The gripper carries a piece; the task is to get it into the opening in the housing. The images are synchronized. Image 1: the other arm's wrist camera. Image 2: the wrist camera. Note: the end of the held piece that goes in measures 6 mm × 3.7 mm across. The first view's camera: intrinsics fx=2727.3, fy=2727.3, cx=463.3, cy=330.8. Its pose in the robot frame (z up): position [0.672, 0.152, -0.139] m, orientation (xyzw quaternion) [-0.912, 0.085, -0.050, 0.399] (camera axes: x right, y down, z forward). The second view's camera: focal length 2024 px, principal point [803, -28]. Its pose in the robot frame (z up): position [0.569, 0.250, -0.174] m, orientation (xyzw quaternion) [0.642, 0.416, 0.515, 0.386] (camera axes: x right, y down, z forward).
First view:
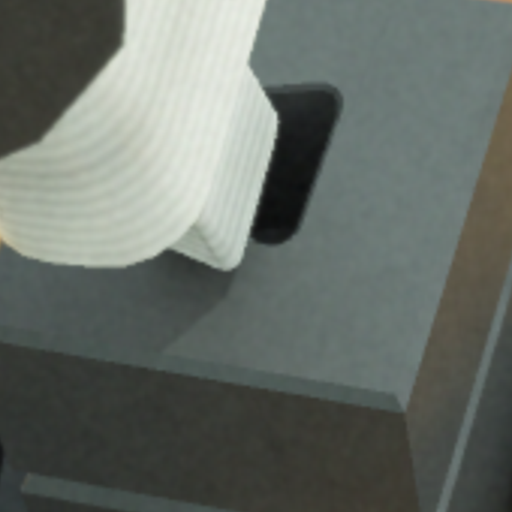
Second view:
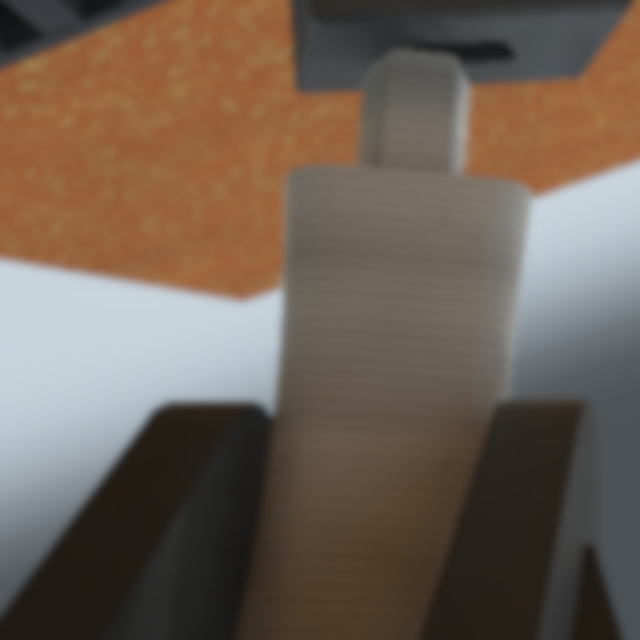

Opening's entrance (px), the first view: [253, 156]
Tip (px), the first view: [212, 195]
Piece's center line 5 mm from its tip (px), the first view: [162, 118]
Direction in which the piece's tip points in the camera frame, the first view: [0.23, 0.44, 0.87]
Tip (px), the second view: [420, 63]
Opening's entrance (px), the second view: [459, 53]
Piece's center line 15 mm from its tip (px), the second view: [398, 323]
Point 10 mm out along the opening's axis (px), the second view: [474, 227]
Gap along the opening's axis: 0.6 mm
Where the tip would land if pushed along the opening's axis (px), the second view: [419, 52]
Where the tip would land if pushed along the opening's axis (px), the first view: [215, 206]
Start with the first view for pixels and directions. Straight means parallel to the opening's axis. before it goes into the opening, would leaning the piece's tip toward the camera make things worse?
no
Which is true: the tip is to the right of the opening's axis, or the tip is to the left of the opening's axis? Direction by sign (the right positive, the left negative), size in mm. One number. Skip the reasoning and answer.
-1.6
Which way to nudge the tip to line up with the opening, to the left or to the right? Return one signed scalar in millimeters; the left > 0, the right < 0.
-1.6
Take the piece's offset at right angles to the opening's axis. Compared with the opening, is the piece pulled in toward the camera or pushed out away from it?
Pulled in
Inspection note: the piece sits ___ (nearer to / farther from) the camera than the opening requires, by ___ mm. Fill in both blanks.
Nearer to, 1.8 mm
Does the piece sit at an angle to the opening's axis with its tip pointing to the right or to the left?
Right
